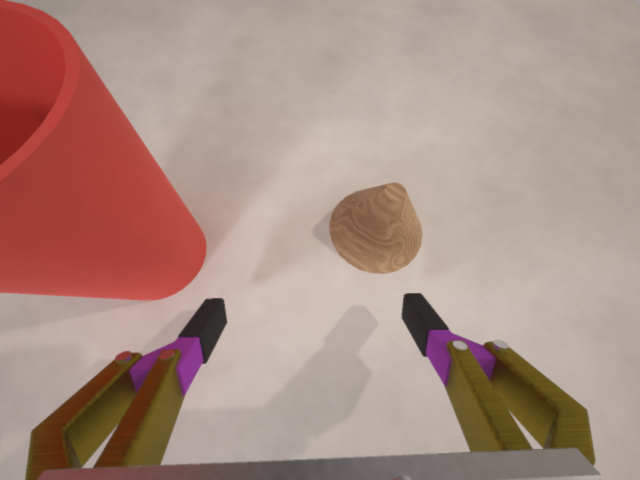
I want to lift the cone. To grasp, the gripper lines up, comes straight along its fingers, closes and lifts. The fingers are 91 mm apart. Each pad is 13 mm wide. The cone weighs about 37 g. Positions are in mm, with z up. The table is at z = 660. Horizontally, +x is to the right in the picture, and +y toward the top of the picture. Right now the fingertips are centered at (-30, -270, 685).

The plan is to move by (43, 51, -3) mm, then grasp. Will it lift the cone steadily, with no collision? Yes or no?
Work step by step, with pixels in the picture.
Open fingertips: (311, 224) and (460, 221)
Their height above the table: 22 mm
Way in: clear.
The fingers overlap it by 15 mm from their tips.
They meet a corner or a slope.
That's too steep for friction to hold.
Answer: No

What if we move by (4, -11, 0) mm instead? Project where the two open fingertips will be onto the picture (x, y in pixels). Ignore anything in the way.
(231, 333) and (412, 328)

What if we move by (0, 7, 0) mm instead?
(227, 297) and (400, 292)
